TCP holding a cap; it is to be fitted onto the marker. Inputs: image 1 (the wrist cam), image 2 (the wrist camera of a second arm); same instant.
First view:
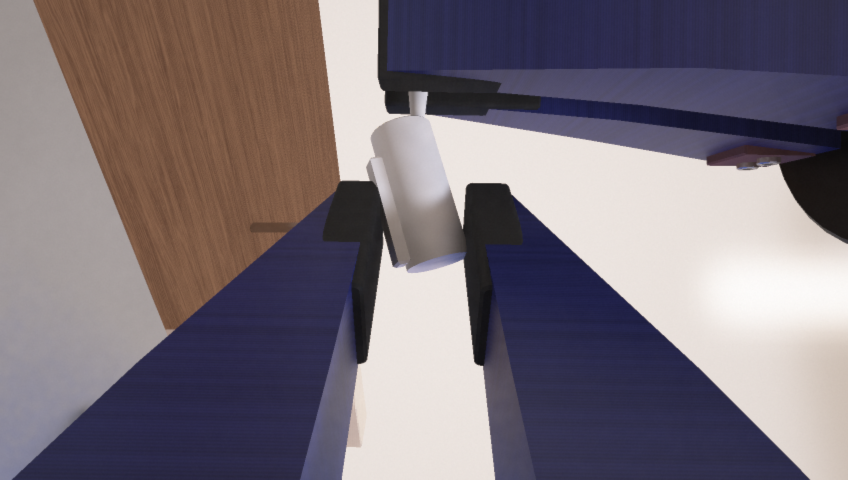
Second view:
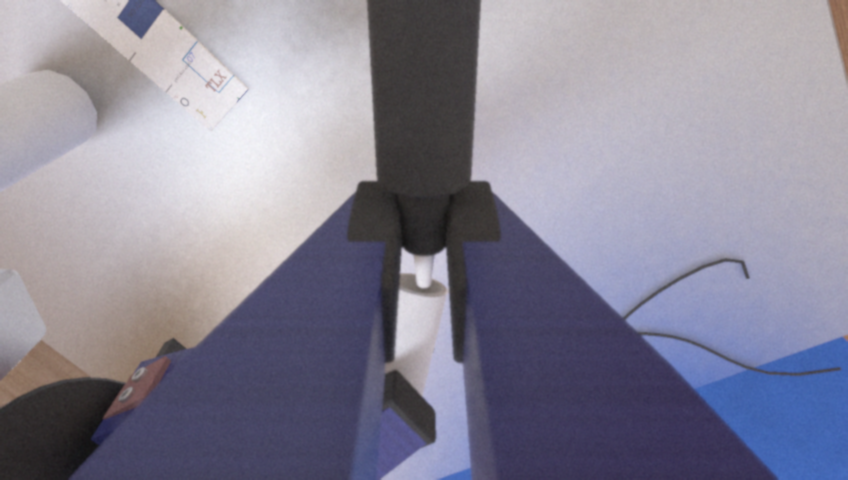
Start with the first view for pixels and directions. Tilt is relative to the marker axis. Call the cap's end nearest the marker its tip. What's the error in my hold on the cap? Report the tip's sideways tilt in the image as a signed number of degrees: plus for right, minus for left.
-16°

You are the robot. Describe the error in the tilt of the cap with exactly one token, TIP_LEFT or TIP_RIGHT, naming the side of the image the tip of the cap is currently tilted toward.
TIP_LEFT

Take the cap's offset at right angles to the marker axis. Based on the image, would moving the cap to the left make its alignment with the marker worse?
Yes

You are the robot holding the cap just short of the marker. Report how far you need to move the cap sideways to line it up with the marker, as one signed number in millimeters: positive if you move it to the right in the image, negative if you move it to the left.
+3.6 mm

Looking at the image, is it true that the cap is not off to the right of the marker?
Yes

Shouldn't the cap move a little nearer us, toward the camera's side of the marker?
No

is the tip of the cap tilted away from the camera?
yes

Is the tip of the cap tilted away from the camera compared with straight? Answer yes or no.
yes

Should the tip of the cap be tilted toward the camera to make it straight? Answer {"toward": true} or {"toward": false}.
{"toward": true}
